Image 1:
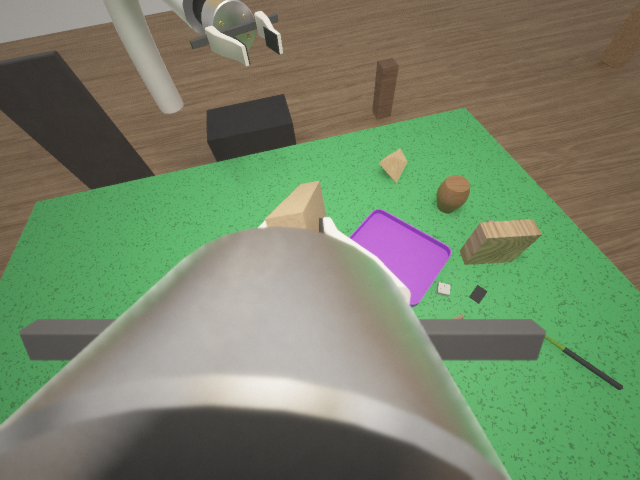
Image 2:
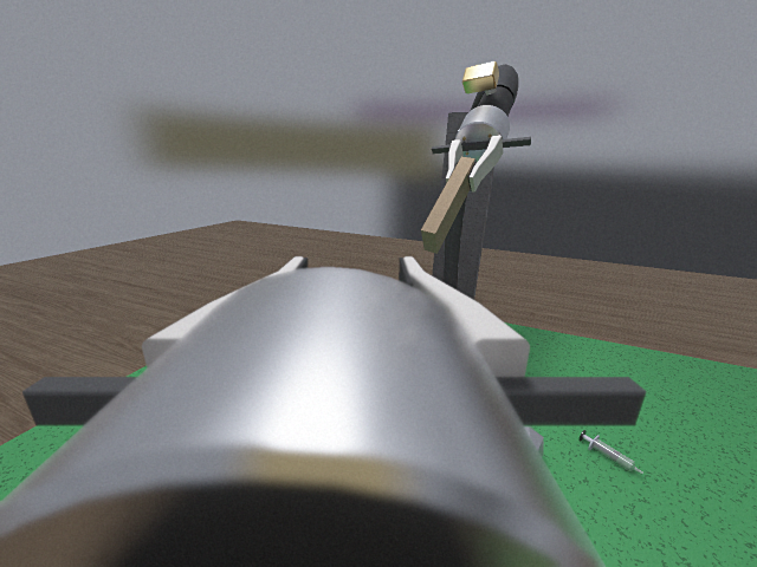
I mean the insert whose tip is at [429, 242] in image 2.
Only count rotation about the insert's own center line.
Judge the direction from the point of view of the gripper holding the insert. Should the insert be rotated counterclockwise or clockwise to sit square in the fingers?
clockwise

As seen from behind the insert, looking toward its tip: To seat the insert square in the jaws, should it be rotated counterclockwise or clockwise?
clockwise

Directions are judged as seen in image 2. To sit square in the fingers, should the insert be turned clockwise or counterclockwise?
counterclockwise
